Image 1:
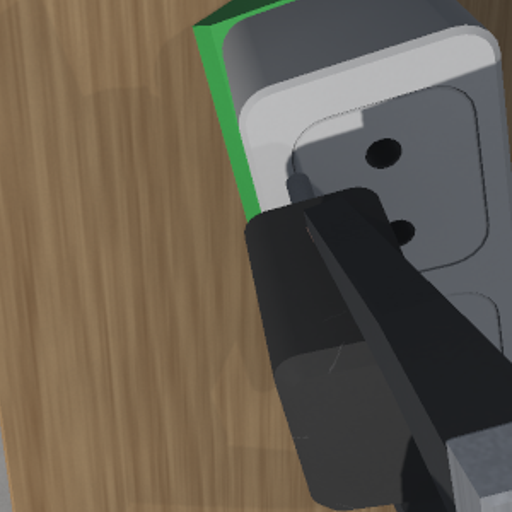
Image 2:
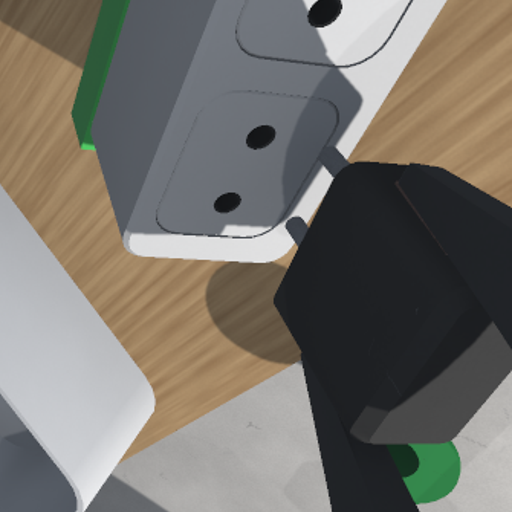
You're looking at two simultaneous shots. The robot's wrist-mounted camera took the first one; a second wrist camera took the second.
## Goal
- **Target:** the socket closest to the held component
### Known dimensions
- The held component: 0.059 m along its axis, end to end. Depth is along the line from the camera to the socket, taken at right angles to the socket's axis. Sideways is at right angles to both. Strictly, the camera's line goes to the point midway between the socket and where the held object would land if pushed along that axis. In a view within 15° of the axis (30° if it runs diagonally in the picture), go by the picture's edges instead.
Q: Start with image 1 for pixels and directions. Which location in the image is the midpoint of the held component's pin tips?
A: (306, 217)

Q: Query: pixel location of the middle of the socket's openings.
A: (390, 194)

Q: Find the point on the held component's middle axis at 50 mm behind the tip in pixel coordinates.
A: (361, 399)

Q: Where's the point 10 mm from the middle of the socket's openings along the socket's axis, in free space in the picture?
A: (403, 219)

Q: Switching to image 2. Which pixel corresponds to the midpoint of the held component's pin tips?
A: (309, 189)

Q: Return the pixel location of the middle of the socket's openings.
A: (243, 171)

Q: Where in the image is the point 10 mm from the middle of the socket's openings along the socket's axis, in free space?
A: (258, 200)

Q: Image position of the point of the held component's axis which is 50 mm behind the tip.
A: (429, 345)

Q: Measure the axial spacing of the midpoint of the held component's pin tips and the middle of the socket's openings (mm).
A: 2.6 mm

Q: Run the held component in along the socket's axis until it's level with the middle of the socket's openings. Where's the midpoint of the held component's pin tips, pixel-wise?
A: (305, 181)

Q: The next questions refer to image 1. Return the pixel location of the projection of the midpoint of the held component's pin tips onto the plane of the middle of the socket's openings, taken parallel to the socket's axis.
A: (304, 211)

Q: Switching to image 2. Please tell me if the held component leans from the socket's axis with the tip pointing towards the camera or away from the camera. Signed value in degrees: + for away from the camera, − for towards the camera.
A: 5

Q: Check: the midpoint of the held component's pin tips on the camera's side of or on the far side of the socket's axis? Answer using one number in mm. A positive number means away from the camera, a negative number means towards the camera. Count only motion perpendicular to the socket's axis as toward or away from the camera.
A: 12.5

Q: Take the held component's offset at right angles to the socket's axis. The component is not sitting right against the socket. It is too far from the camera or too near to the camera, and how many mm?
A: Too far from the camera, by 12.5 mm.

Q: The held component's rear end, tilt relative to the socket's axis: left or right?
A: Right

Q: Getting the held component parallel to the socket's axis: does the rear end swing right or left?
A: Left

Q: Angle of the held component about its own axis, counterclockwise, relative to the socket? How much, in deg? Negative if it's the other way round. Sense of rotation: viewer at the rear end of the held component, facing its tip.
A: 0
